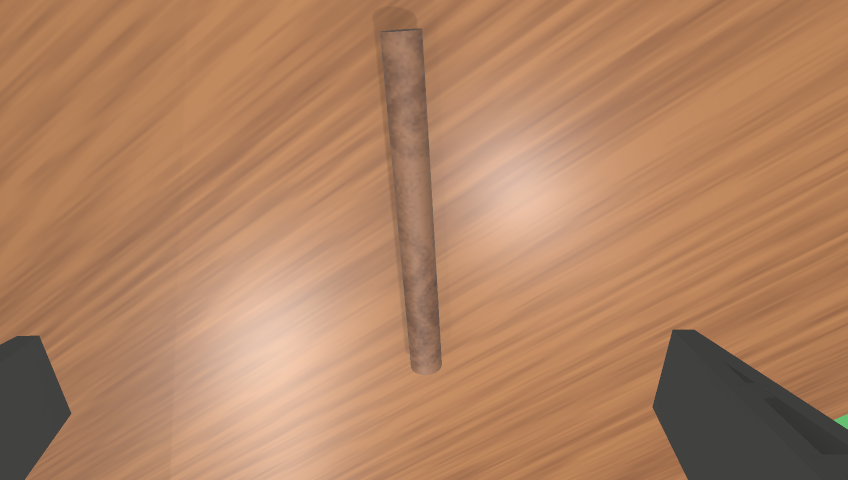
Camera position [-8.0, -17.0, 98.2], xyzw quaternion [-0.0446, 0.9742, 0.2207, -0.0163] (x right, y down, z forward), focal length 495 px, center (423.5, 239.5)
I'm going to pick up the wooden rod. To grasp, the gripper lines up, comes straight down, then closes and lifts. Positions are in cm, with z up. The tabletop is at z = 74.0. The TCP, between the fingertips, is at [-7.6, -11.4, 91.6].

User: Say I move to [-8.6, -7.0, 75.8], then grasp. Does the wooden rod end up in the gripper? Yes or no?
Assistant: No

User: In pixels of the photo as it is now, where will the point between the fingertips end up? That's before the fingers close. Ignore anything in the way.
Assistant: [411, 226]

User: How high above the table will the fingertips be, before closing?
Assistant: 1.8 cm
